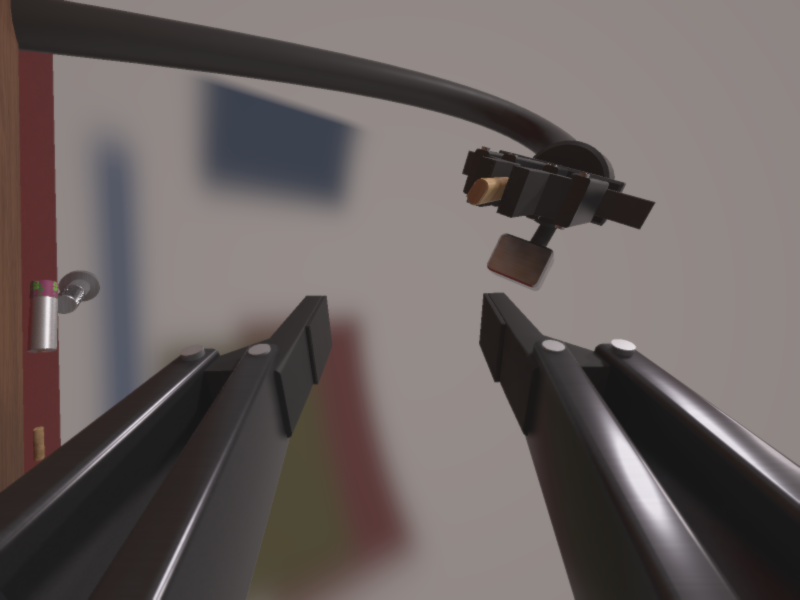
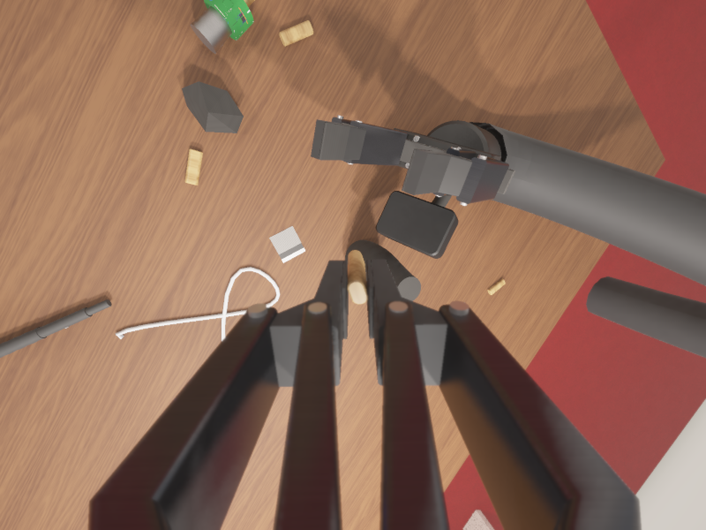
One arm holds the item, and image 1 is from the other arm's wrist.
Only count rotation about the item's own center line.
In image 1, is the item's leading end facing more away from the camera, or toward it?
toward
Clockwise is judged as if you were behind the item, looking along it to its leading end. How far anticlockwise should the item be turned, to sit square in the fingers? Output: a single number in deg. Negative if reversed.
-17
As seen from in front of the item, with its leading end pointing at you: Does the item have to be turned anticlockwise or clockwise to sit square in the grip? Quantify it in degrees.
17° anticlockwise
